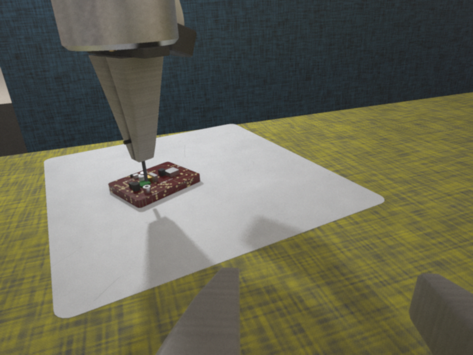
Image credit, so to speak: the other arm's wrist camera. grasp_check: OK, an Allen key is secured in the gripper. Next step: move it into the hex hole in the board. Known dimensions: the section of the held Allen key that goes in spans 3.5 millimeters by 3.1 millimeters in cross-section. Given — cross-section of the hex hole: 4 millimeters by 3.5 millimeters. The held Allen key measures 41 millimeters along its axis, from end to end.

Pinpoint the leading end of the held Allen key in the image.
(146,181)
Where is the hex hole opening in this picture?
(146,186)
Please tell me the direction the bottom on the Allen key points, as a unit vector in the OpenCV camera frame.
[0.04, 0.90, 0.43]
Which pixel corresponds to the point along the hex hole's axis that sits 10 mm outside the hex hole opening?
(144,176)
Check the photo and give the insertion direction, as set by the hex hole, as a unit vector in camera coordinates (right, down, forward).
[0.04, 0.90, 0.43]
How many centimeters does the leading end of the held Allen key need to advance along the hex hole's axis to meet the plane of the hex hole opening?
0.57 cm
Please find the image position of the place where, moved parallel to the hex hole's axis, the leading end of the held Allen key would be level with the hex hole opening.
(147,186)
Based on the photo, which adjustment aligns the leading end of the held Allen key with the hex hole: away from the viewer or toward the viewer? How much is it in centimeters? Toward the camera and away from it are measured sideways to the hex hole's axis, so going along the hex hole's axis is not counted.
Away, 0.13 cm
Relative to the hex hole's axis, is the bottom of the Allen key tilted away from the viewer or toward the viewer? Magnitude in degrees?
Unclear from this view: probably between 10° toward and 20° away. I'd look again from closer, or from another side.
